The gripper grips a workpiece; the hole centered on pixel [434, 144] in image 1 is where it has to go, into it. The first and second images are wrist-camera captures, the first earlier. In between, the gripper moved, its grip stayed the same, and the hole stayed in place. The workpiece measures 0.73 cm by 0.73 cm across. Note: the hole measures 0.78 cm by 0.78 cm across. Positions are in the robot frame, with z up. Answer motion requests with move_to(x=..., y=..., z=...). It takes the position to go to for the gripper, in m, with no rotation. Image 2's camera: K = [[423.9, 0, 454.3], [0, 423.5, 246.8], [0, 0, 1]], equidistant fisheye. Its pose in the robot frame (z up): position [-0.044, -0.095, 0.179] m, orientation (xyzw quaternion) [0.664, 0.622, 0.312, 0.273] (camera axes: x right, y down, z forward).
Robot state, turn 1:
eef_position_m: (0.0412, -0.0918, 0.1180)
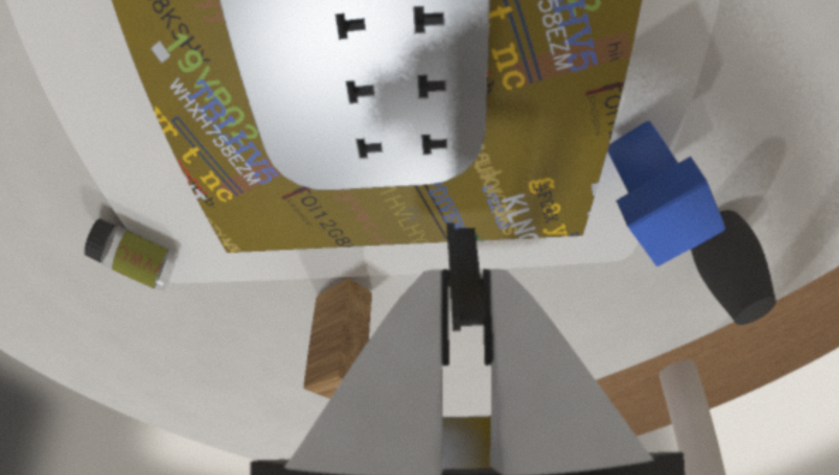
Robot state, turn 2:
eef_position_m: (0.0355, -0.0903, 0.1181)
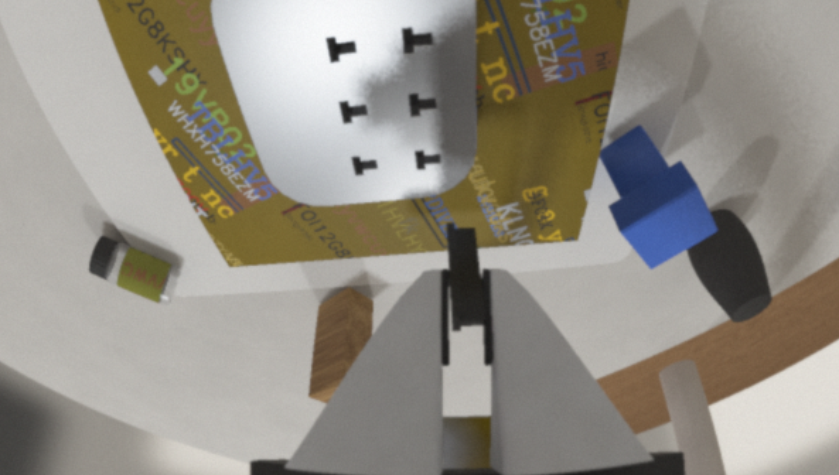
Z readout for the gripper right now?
0.1181
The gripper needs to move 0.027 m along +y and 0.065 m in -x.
move_to(x=-0.0295, y=-0.0633, z=0.1181)
